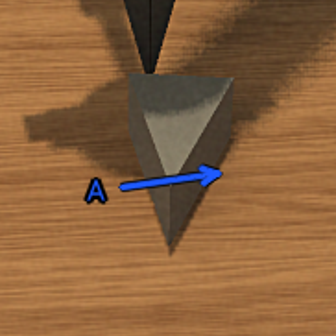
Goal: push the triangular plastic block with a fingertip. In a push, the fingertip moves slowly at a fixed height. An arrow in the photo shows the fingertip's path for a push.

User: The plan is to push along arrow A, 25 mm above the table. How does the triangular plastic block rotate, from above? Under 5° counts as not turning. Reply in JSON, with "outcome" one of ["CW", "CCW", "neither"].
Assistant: {"outcome": "CCW"}
